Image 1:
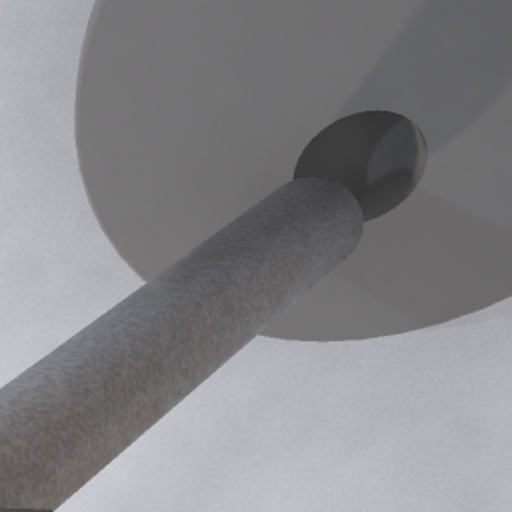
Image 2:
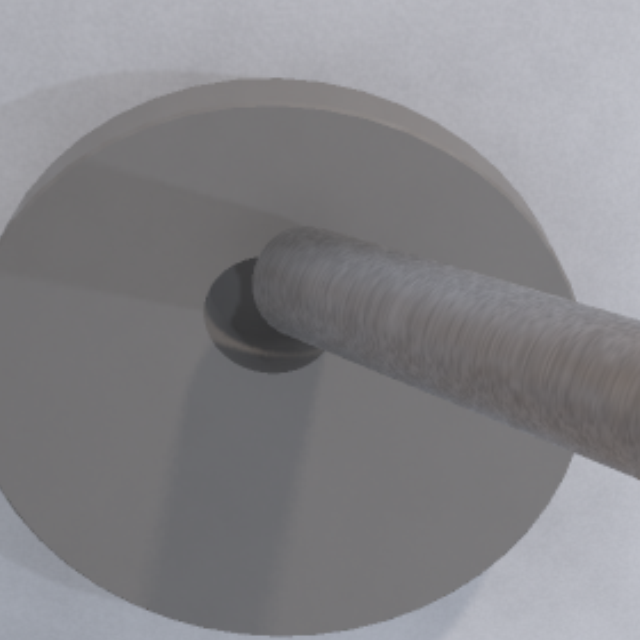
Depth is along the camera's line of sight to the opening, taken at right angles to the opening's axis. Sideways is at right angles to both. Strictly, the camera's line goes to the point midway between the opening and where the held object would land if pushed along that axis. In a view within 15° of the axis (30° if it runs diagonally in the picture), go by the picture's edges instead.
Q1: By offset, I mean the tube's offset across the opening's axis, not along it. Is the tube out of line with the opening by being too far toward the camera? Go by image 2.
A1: Yes
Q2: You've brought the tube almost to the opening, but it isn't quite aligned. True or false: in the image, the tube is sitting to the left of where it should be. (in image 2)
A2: False
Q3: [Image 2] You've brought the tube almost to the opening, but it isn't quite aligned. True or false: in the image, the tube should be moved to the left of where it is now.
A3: True
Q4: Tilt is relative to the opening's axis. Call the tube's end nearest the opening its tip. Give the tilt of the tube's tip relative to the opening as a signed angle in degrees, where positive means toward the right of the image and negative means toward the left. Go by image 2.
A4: -27°
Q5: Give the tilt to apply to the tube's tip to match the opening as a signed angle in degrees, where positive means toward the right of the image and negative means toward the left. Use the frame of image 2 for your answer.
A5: +27°
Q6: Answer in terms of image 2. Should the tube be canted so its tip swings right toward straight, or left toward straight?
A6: Right
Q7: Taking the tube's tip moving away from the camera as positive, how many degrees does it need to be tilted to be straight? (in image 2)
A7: -11°
